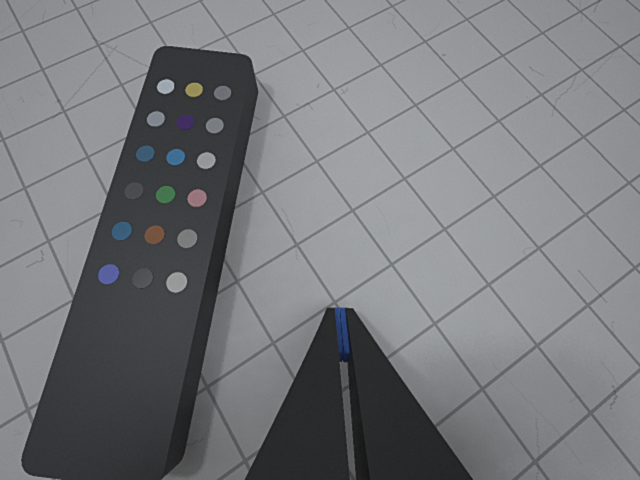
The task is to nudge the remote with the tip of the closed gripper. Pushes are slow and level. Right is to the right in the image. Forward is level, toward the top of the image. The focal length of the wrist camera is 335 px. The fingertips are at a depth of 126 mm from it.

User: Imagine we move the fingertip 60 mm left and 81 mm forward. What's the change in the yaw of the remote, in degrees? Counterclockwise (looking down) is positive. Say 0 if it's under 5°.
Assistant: 17
